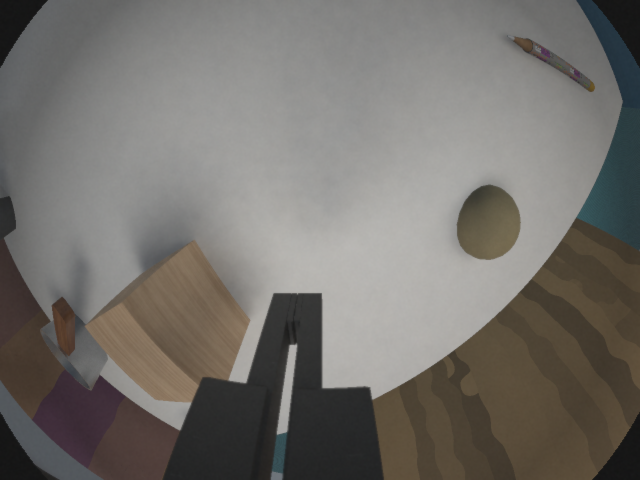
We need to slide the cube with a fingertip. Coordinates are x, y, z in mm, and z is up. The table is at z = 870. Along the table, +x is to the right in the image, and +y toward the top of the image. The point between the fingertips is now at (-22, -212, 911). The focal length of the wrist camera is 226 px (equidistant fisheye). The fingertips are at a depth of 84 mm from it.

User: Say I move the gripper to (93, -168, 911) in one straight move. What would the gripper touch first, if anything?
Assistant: Nothing
